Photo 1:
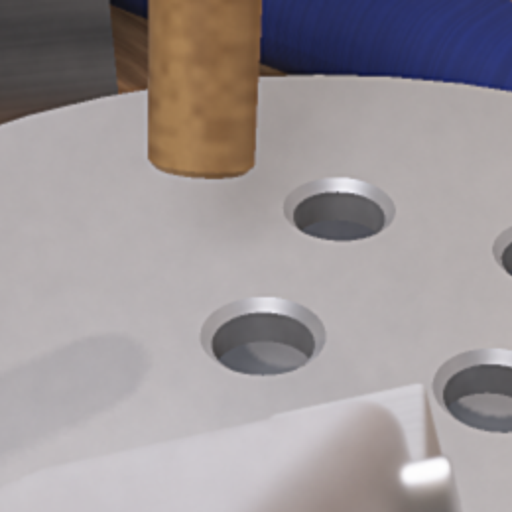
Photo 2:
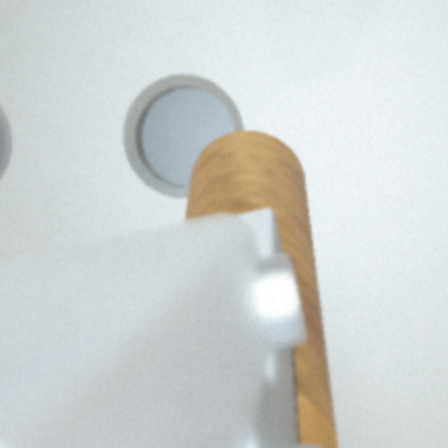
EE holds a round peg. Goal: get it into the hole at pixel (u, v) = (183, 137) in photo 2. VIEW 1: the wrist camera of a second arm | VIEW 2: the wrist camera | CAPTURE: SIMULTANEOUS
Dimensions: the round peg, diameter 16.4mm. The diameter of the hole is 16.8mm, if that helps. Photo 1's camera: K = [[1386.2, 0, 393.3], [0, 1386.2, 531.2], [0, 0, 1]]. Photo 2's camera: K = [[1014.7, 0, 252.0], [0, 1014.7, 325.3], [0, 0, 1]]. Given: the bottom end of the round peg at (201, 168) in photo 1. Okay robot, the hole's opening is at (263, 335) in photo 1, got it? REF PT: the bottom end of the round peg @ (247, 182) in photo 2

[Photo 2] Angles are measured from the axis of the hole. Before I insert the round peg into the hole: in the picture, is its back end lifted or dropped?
Dropped
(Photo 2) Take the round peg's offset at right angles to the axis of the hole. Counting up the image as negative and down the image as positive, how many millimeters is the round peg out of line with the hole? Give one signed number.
+7 mm
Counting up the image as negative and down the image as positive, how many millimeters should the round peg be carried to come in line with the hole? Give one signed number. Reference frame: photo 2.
-7 mm
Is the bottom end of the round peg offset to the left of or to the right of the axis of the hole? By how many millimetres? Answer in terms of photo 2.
Right, 12 mm
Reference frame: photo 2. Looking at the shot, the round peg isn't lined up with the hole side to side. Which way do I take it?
Left
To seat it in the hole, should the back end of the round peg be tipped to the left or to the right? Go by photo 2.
left
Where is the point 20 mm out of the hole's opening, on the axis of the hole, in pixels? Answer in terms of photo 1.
(260, 230)
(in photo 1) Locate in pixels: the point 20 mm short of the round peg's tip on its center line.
(204, 32)
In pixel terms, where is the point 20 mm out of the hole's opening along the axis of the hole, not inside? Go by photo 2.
(164, 135)
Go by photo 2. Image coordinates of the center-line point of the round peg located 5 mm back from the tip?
(247, 196)
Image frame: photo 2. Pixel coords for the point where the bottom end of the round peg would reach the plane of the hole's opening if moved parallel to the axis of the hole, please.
(258, 178)
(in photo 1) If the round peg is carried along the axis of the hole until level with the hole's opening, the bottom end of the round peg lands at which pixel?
(208, 294)
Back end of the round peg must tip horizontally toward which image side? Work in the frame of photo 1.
Left
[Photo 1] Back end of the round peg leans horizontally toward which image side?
Right
